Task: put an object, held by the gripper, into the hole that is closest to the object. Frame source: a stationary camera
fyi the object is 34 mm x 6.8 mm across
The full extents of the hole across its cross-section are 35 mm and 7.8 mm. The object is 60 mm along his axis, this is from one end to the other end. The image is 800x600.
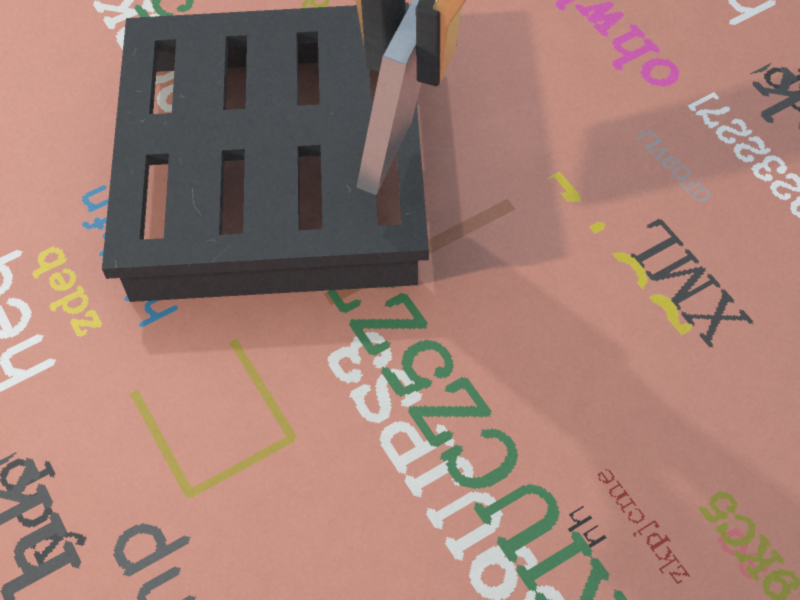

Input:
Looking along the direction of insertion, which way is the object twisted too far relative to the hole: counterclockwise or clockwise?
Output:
clockwise

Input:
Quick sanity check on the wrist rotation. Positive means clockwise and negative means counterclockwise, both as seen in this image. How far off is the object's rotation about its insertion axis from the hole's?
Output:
23°

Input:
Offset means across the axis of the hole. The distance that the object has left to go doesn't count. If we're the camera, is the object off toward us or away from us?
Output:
away from us

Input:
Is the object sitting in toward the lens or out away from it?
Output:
out

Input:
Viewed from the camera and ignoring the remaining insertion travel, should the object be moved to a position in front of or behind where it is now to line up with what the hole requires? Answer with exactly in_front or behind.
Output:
in_front

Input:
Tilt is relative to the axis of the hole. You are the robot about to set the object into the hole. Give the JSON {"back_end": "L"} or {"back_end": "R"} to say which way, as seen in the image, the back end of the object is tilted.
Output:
{"back_end": "R"}

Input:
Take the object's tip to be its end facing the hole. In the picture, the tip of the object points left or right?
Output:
left
